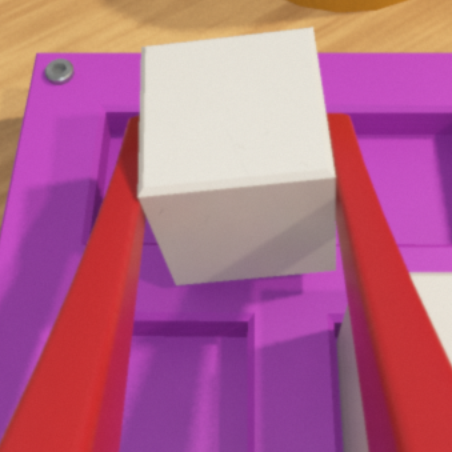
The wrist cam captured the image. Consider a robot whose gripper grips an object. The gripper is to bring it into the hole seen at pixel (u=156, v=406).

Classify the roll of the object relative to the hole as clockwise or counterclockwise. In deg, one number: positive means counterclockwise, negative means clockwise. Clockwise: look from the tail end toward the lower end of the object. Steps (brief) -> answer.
Across its lower end, its midline runs from (181, 216) to (321, 202)
Matched to the hole, that would run from (181, 212) to (321, 206)
So it's rolled about 4° counterclockwise
=> 4
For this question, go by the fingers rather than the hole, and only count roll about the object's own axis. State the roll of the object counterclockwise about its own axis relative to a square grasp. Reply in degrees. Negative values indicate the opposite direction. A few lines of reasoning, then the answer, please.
Across its lower end, its midline runs from (181, 216) to (321, 202)
Square in the fingers, that would run from (181, 213) to (321, 205)
So it's rolled about 3° counterclockwise
=> 3
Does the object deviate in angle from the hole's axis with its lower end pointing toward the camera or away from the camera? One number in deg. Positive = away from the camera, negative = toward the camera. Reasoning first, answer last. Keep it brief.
If it were straight, the object would be seen about 28° from end-on
It's seen about 29° from end-on
Its tail end leans 29 - 28 = 1° away from the camera, so its lower end points toward the camera
=> -1
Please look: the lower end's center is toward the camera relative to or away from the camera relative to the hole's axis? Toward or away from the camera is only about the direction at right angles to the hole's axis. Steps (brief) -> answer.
Lower end at (250, 209), hole at (156, 406)
Gap along the axis ≈ 4.3 mm
Pushed straight in, it lands at (250, 222)
Its miss has a component of 170.5 px away from the camera
Scale that way ≈ 6.33 px/mm
Offset = 170.5 / 6.33 = 26.9 mm
=> Away
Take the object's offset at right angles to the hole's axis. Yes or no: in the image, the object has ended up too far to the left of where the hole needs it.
No
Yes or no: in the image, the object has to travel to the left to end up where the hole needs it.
Yes
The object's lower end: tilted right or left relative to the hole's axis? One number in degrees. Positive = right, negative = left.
6
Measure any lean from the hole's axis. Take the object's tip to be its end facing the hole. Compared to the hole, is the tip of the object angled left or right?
Right.
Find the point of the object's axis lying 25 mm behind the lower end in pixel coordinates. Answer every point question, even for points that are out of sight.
(233, 119)
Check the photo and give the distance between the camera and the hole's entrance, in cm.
11.8 cm
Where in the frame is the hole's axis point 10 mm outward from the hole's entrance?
(149, 386)
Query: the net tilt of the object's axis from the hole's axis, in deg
6°
